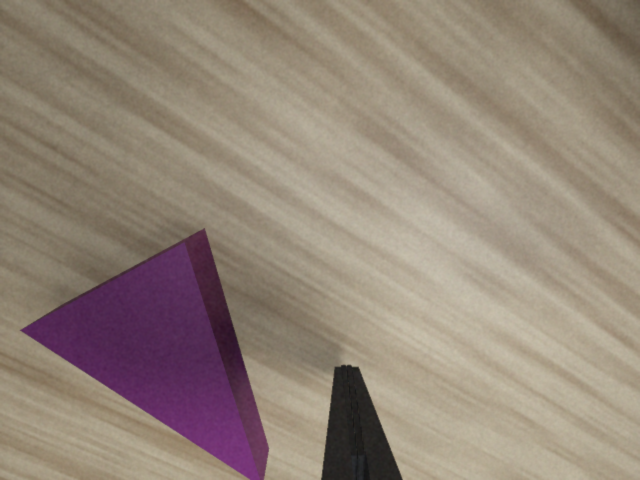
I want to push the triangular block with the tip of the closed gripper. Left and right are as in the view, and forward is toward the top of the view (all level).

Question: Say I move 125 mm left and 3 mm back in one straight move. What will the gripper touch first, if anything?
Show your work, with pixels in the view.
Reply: Path of the gripper's tip: (345, 379) to (32, 385)
Height above the table: 9 mm to 9 mm
After 36 mm, a finger hits the triangular block at (239, 415).
Answer: The triangular block

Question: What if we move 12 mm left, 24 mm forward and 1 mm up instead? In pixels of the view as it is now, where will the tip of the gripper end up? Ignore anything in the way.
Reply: (315, 328)

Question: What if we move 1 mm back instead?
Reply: (345, 381)

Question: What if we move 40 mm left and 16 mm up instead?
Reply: (235, 413)
